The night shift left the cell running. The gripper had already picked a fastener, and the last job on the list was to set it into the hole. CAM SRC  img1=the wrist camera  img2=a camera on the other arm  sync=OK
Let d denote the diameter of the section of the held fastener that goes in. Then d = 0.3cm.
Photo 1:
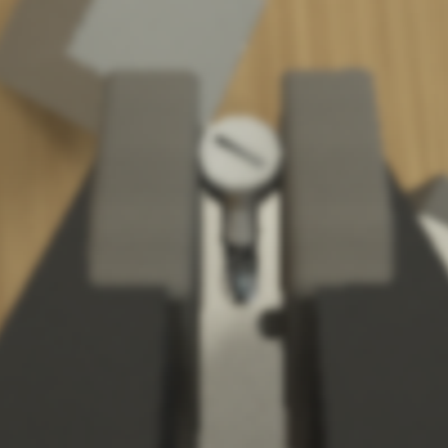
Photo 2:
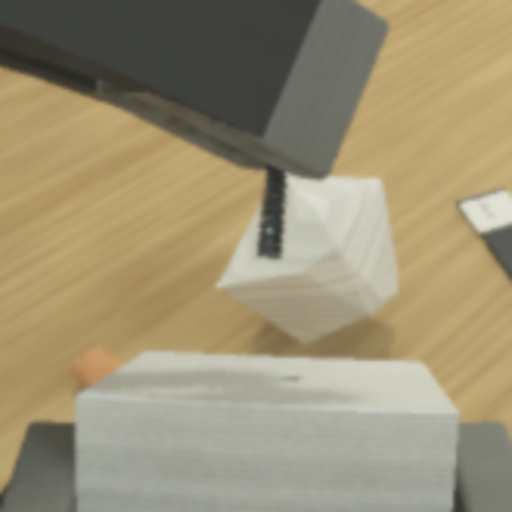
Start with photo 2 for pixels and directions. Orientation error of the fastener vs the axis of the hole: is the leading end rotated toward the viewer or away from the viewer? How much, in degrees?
6.2 degrees away
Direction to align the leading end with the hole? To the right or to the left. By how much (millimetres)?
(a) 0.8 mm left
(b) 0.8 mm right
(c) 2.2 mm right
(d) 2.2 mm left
c
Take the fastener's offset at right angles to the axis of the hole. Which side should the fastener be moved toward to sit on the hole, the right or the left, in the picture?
right
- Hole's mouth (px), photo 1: (273, 323)
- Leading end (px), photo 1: (240, 290)
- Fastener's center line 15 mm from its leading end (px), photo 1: (240, 212)
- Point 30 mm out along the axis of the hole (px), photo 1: (228, 173)
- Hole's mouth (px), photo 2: (286, 378)
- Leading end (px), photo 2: (268, 258)
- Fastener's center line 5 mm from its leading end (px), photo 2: (273, 209)
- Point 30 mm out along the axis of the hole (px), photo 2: (295, 88)
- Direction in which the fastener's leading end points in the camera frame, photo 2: [-0.09, 0.99, 0.09]
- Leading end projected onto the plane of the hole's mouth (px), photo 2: (264, 377)
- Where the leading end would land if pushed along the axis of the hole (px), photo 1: (258, 341)
